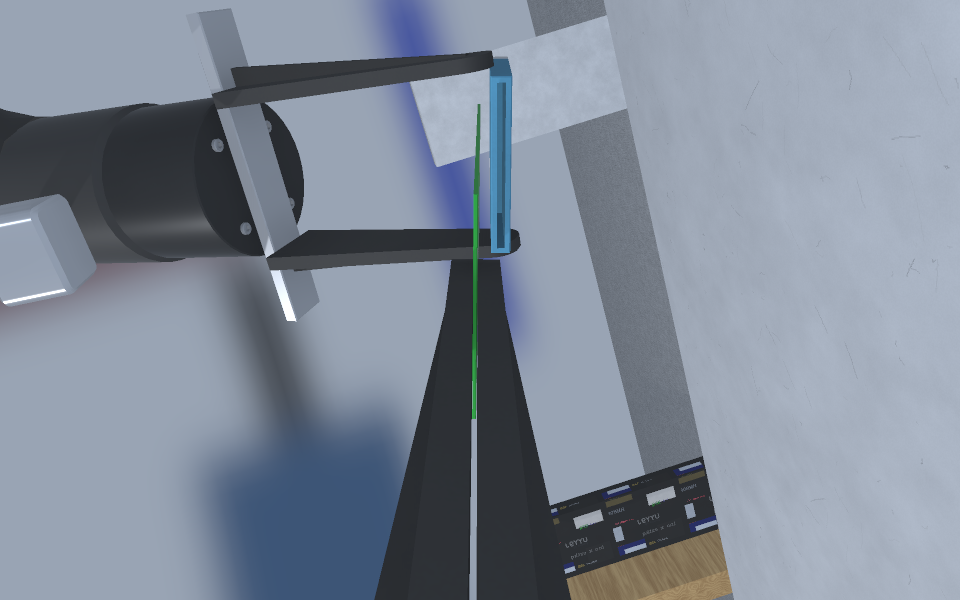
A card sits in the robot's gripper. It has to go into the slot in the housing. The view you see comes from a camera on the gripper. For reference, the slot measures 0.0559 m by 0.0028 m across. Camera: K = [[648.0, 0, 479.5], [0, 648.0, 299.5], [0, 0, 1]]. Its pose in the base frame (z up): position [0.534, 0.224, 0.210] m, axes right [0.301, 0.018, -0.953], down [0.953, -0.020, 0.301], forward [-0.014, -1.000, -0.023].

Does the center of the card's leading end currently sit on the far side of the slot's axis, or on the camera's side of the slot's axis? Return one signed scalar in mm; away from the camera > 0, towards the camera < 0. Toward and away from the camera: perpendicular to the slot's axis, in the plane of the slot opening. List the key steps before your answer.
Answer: Tip at (478, 188), slot at (501, 170)
Gap along the axis ≈ 4.0 mm
Pushed straight in, it lands at (478, 184)
Its miss has a component of 12.9 px away from the camera
Scale that way ≈ 2.92 px/mm
Offset = 12.9 / 2.92 = 4.4 mm
Answer: 4.4
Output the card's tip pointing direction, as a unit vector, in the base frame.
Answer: [-0.46, -0.87, -0.17]
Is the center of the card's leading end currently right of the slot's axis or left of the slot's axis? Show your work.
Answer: Tip at (478, 188), slot at (501, 170)
Gap along the axis ≈ 4.0 mm
Pushed straight in, it lands at (478, 184)
Its miss has a component of 23.3 px left
Scale that way ≈ 3.02 px/mm
Offset = 23.3 / 3.02 = 7.7 mm
Answer: Left
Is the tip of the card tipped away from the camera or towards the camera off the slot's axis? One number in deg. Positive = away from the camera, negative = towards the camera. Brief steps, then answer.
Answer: If it were straight, the card would be seen about 19° from end-on
It's seen about 18° from end-on
Its rear end leans 19 - 18 = 1° towards the camera, so its tip points away from the camera
Answer: 1
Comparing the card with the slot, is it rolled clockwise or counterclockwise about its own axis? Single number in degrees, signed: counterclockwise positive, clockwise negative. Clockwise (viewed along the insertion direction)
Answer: -1
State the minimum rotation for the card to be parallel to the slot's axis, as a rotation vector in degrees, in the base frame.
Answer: [0, 0, -1]
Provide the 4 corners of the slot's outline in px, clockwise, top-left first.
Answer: (497, 82), (506, 82), (504, 248), (496, 248)
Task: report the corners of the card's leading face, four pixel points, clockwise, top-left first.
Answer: (477, 108), (480, 108), (478, 259), (476, 259)
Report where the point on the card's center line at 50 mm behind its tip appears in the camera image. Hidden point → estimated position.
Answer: (476, 249)
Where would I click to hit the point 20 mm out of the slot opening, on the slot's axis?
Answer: (502, 190)
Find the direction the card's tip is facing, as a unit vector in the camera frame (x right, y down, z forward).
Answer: [0.01, -0.47, 0.88]
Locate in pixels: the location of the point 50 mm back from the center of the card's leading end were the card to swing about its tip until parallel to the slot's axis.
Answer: (477, 251)
